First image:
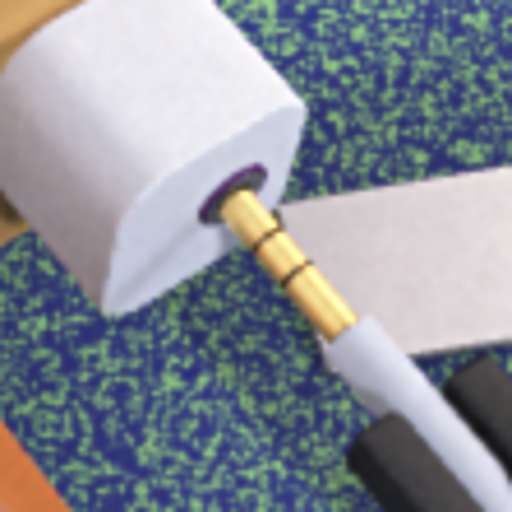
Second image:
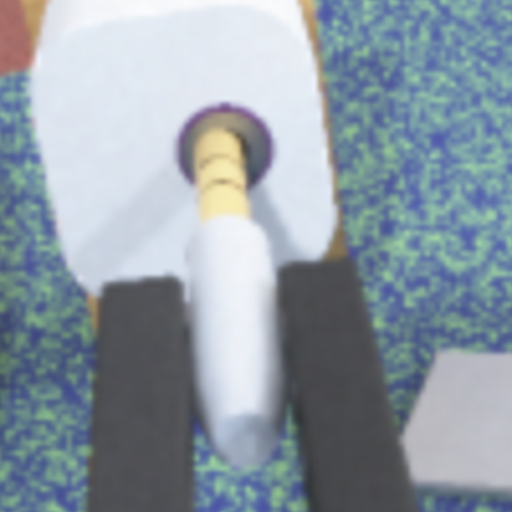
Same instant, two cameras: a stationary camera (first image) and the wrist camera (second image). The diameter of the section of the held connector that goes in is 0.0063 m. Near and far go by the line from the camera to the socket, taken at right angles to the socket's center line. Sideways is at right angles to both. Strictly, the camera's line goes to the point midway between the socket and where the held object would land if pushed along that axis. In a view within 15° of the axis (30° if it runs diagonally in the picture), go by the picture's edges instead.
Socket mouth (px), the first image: (234, 197)
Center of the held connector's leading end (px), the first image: (231, 199)
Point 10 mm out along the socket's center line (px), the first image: (273, 241)
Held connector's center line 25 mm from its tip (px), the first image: (329, 314)
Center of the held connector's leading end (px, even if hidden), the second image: (217, 148)
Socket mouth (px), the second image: (225, 151)
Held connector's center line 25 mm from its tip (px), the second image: (225, 233)
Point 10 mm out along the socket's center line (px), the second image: (228, 181)
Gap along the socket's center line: 0.0 cm
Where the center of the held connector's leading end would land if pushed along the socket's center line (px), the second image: (217, 148)
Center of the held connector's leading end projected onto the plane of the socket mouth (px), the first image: (230, 198)
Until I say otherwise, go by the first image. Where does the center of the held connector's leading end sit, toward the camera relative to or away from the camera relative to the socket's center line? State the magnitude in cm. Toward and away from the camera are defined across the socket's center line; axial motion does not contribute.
0.1 cm toward
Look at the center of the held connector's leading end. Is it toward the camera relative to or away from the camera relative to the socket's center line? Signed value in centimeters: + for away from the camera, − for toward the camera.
-0.1
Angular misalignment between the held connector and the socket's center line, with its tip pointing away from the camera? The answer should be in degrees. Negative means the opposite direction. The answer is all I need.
-2
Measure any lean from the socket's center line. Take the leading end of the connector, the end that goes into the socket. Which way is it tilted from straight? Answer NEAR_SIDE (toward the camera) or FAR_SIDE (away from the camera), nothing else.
NEAR_SIDE
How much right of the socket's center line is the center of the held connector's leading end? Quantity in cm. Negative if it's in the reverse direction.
-0.1
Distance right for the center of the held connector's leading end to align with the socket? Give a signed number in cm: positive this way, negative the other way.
+0.1
